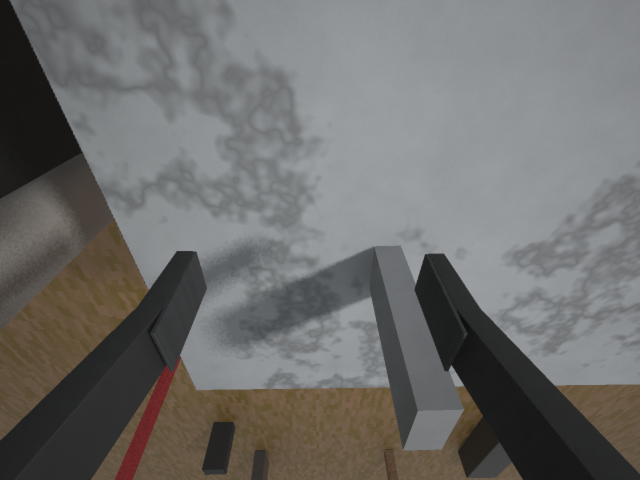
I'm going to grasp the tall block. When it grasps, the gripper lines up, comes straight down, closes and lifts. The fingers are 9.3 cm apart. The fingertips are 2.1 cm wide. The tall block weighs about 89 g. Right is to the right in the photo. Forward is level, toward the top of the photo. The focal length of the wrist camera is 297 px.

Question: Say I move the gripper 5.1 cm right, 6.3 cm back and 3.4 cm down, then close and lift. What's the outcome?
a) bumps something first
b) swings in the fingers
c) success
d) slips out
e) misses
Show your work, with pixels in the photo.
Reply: Open fingertips: (321, 306) and (463, 307)
Their height above the table: 4.4 cm
Way in: clear.
The fingers overlap it by 7.1 cm from their tips.
Width at the pads: 1.9 cm
Once gripped, the pads press on it head-on.
Weight: about 89 g
Center of mass: (401, 329), 0.5 cm horizontally from the middle of where it's gripped
The pads can hold that.
Answer: c

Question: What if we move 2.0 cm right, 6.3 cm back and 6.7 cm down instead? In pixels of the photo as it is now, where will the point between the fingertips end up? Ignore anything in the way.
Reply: (341, 272)

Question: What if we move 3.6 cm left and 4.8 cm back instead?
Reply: (244, 340)

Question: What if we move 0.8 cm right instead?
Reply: (330, 271)

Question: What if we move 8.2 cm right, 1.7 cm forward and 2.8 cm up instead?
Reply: (563, 287)

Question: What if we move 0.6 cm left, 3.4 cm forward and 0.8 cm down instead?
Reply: (295, 191)

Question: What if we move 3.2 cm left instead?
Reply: (236, 272)

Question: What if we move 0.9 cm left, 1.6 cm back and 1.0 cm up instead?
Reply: (291, 313)

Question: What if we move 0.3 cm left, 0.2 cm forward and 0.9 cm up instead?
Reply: (303, 284)
